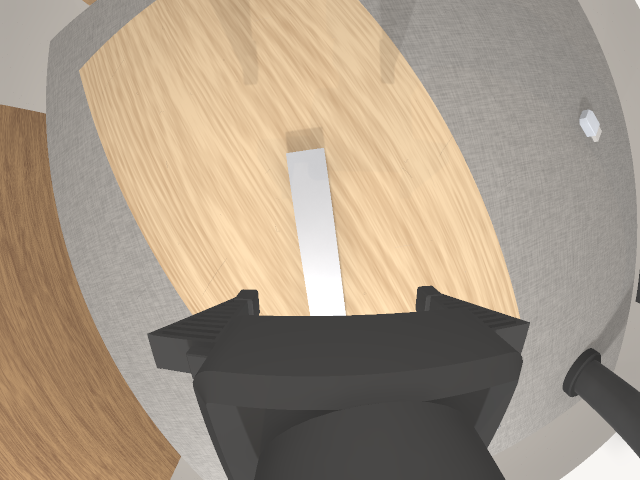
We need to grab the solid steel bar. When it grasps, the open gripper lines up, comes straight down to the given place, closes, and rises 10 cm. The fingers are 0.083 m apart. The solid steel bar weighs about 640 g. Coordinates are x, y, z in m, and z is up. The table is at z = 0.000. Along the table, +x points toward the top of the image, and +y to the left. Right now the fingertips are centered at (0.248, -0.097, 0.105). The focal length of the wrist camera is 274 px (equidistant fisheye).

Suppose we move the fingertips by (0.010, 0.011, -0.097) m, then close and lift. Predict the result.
It's held firmly, and lifts cleanly.

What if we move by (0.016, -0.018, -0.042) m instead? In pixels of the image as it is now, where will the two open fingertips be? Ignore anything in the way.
(298, 254) and (422, 252)

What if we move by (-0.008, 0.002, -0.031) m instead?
(267, 294) and (395, 292)

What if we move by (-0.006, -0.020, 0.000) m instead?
(297, 313) and (446, 306)

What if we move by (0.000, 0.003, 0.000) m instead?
(253, 301) and (410, 298)
